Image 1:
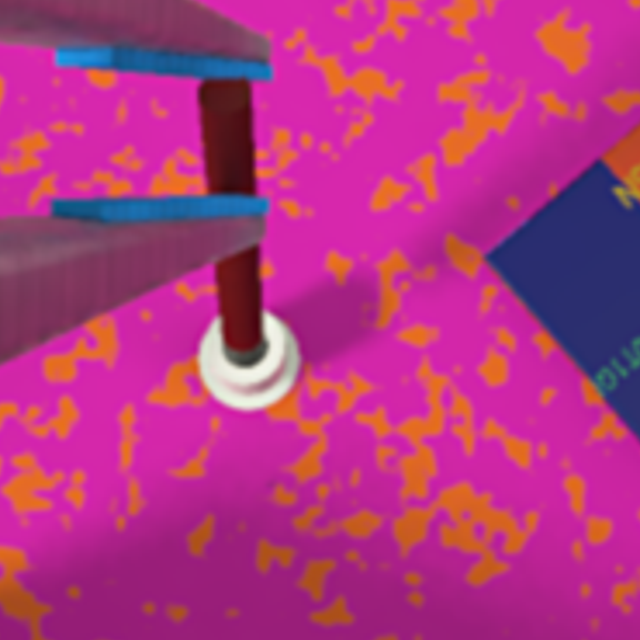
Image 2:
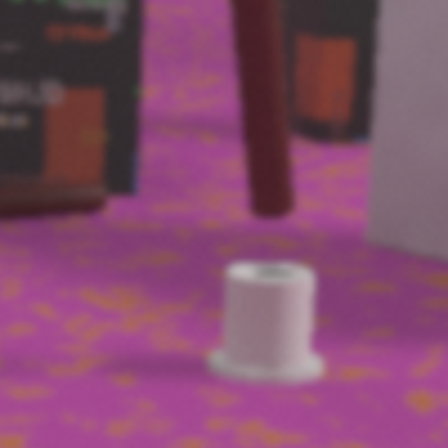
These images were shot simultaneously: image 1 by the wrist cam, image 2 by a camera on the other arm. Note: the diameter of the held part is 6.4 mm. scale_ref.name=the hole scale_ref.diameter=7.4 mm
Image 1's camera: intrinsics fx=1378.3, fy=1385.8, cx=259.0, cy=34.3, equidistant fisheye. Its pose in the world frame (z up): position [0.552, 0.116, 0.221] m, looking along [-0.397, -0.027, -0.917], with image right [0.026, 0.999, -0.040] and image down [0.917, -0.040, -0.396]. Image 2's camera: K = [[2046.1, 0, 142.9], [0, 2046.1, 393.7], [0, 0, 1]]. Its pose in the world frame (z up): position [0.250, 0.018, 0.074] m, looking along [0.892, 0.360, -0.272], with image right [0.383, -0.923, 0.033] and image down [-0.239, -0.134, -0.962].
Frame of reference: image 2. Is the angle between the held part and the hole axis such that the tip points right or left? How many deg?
right, 7°
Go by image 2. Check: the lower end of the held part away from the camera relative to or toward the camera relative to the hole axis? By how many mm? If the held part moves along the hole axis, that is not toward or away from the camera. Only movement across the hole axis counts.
0 mm
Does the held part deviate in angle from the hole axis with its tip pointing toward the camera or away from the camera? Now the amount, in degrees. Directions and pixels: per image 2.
away, 19°
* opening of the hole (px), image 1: (245, 345)
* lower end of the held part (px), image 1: (242, 333)
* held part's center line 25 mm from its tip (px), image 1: (235, 235)
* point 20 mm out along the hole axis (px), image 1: (237, 318)
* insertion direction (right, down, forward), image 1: [0.04, 0.40, 0.92]
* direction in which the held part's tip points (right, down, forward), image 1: [0.03, 0.68, 0.73]
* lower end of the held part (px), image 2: (272, 208)
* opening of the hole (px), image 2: (270, 272)
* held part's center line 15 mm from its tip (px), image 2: (263, 109)
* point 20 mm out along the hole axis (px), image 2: (277, 128)
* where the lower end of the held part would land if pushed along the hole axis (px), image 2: (269, 272)
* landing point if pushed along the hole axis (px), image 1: (245, 344)
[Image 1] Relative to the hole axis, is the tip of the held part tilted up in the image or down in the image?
down
